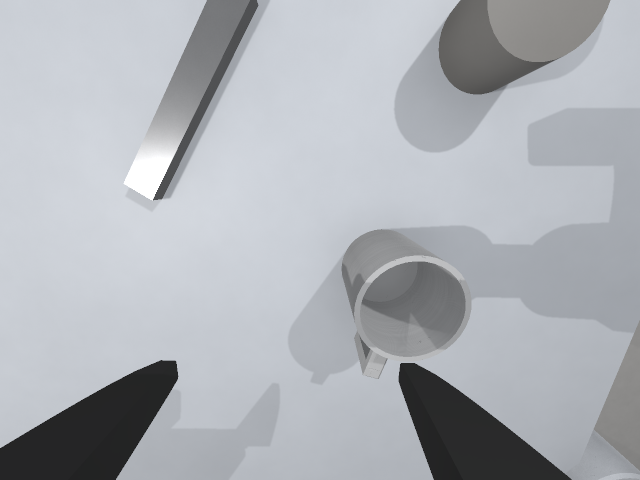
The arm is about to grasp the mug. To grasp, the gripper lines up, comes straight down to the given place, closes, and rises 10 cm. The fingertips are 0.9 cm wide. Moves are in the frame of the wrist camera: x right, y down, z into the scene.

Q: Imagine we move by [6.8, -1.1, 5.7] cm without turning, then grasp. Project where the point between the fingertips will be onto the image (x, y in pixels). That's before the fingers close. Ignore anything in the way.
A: [402, 307]

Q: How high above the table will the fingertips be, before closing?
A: 6.1 cm

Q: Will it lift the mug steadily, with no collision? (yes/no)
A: yes
